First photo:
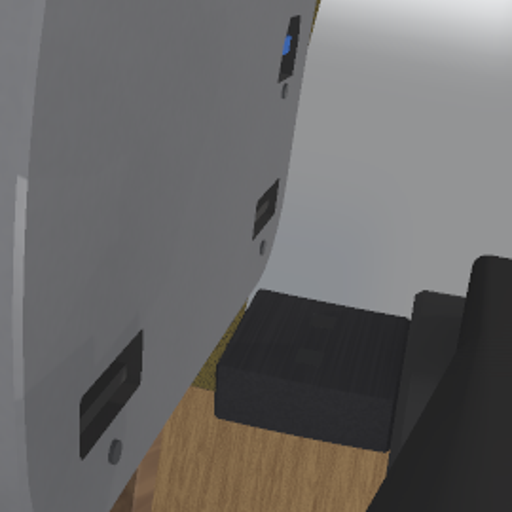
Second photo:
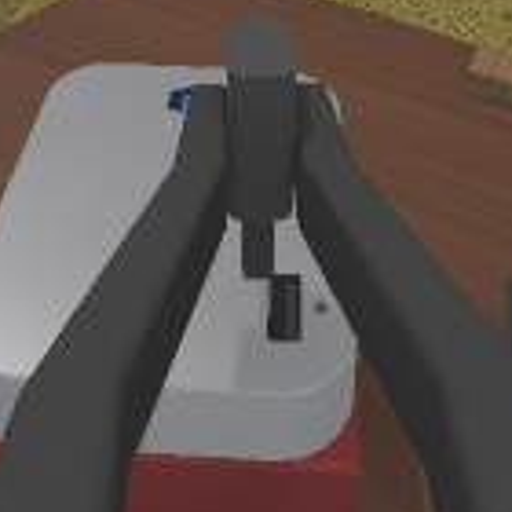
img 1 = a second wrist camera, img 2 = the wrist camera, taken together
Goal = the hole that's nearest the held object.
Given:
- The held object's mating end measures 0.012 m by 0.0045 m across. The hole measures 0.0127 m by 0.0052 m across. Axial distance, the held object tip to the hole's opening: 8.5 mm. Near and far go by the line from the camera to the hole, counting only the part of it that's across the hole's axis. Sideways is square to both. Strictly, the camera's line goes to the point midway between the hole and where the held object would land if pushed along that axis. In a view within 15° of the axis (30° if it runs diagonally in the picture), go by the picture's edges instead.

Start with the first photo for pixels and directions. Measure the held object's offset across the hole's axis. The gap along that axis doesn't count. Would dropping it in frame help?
Yes
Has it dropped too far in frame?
No
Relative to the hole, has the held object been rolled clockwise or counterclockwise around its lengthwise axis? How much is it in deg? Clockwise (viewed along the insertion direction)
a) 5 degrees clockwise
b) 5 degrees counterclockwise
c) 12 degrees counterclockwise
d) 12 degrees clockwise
b
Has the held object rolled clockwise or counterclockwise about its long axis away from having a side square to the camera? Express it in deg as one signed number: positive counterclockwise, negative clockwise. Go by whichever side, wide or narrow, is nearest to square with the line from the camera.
+32
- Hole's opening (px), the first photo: (113, 391)
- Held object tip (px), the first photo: (236, 348)
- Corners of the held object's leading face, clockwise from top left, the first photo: (258, 286), (254, 336), (212, 419), (215, 364)
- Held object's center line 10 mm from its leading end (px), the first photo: (372, 376)
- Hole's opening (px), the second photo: (285, 306)
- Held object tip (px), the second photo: (256, 249)
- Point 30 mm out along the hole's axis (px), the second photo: (292, 145)
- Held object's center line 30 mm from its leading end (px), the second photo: (259, 83)
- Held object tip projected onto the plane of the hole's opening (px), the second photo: (254, 292)
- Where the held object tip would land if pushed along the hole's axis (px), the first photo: (127, 321)
